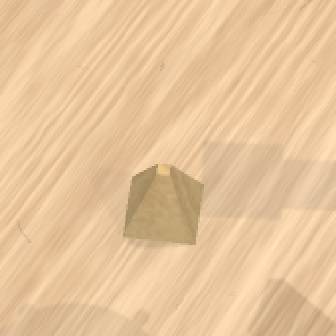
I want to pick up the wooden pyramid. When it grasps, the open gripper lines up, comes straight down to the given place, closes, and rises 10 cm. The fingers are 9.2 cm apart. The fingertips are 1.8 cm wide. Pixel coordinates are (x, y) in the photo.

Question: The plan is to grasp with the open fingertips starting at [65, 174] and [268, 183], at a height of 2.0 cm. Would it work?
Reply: Yes.
